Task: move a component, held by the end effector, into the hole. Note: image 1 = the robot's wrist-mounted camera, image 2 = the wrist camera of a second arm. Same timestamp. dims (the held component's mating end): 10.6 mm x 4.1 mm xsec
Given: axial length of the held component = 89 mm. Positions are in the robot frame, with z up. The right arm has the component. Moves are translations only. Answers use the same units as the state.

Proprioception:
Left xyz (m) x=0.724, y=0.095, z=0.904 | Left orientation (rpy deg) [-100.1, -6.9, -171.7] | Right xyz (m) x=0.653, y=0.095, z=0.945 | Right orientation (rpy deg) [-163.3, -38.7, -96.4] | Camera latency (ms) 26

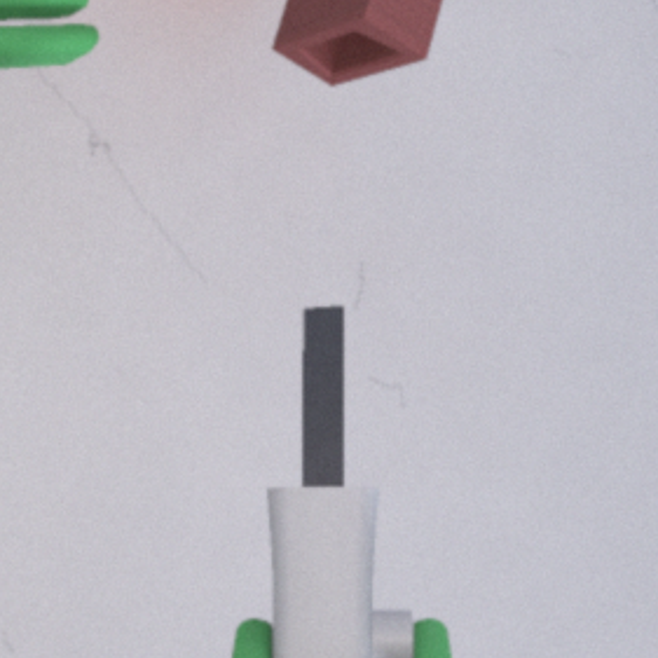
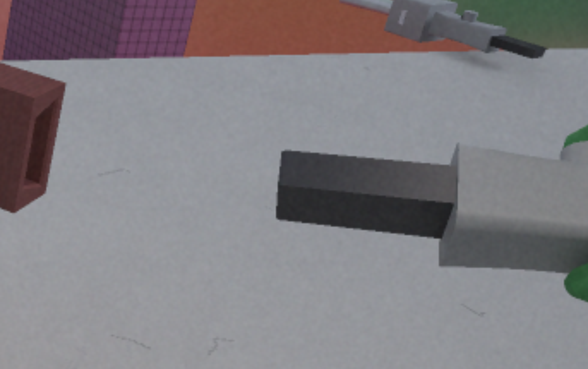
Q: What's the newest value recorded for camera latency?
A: 26 ms

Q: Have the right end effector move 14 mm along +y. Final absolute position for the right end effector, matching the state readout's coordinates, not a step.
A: x=0.653, y=0.109, z=0.945
